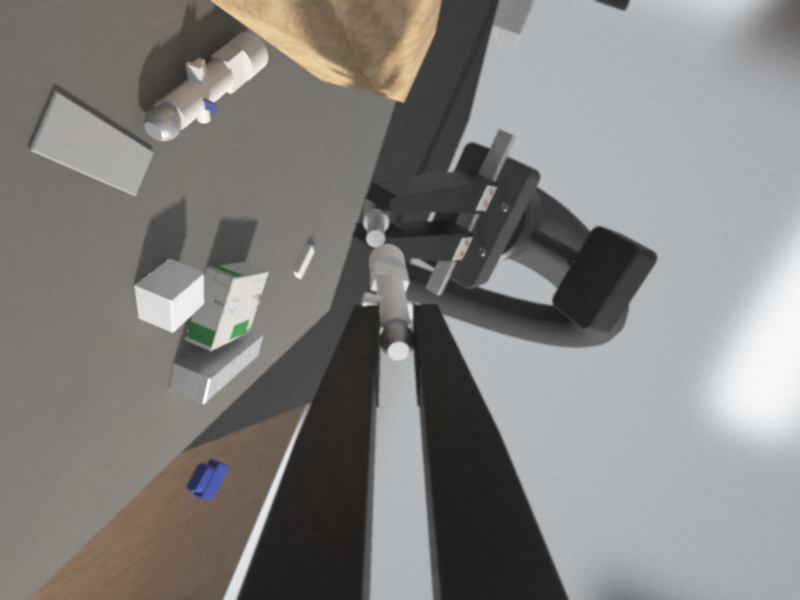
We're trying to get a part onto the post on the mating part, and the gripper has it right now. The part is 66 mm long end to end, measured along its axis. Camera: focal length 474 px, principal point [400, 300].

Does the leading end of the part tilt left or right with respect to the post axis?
left

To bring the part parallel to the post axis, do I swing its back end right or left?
left

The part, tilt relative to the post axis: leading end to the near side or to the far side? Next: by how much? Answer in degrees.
0°

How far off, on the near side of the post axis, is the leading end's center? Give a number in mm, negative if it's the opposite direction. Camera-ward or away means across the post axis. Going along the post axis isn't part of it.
-5.5

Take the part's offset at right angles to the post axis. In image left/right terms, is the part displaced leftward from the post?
No

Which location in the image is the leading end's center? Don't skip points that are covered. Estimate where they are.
[386, 259]

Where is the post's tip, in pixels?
[375, 238]

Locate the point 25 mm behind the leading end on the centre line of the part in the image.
[390, 287]

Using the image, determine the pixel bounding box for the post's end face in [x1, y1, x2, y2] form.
[366, 230, 384, 247]

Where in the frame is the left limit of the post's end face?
[366, 238]

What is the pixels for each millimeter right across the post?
2.3

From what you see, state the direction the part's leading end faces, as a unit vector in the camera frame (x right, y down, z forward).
[-0.08, -0.50, 0.86]

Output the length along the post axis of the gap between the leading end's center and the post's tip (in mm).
9.7 mm

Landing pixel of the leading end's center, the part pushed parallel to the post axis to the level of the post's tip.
[386, 250]

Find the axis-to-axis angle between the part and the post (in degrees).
3°
